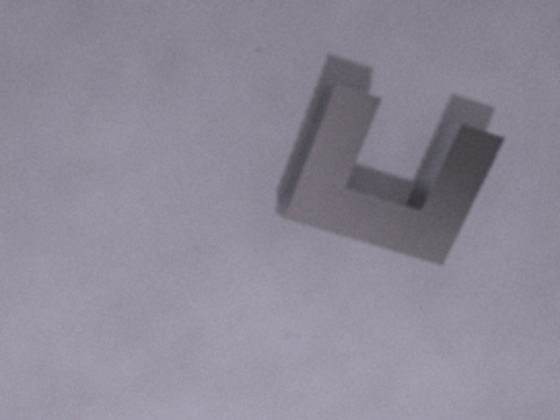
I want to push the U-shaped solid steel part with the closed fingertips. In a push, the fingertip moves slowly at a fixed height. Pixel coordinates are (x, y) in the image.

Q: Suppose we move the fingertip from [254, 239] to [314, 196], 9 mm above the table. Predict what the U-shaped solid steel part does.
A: It slides, and turns clockwise by about 20° (seen from above).
